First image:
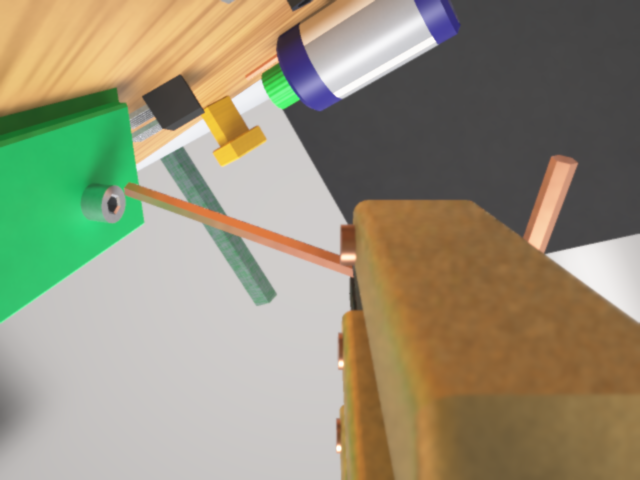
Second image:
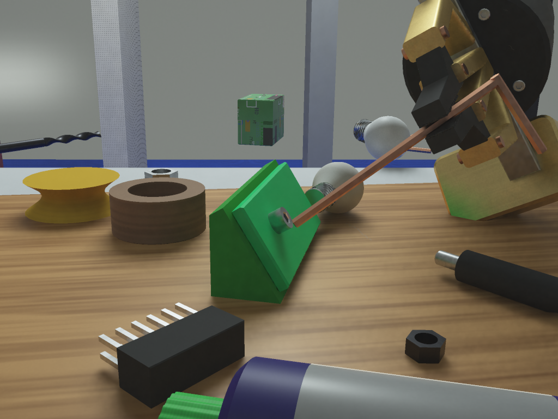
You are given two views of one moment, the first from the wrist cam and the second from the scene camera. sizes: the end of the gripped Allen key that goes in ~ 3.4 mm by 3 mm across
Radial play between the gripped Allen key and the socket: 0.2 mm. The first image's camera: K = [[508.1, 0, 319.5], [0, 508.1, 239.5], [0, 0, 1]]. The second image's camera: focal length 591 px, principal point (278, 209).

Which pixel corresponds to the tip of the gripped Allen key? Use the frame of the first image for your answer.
(128, 188)

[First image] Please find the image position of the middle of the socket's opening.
(113, 204)

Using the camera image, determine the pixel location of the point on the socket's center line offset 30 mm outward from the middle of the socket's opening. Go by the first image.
(242, 220)

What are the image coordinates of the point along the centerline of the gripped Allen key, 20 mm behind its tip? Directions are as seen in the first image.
(202, 215)

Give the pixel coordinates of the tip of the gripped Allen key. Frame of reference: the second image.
(294, 224)

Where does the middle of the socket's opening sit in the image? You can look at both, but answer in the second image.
(286, 217)

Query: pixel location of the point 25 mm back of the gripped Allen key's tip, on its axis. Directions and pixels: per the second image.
(353, 181)

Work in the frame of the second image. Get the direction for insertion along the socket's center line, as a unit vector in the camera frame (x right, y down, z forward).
[-0.84, 0.44, 0.33]

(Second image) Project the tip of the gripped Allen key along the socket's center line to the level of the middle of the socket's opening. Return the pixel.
(288, 226)

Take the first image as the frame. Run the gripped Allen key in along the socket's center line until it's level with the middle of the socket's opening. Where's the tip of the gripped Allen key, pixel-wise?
(120, 187)

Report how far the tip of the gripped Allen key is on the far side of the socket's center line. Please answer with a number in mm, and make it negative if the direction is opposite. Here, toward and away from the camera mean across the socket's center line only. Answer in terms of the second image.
-2

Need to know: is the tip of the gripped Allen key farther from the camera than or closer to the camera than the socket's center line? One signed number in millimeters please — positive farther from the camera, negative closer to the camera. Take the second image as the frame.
-2

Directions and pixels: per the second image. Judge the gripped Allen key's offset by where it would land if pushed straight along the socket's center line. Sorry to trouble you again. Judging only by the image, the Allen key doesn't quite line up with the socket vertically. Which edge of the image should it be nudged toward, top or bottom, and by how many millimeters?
Top, 3 mm

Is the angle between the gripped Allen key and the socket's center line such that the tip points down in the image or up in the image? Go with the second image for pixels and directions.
Down

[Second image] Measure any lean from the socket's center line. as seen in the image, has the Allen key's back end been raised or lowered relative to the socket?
it's been raised.

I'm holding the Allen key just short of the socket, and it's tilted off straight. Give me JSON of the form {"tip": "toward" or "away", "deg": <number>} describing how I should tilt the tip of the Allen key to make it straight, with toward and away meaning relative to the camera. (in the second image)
{"tip": "away", "deg": 10}

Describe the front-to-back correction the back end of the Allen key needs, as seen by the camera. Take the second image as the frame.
Leaning toward the camera
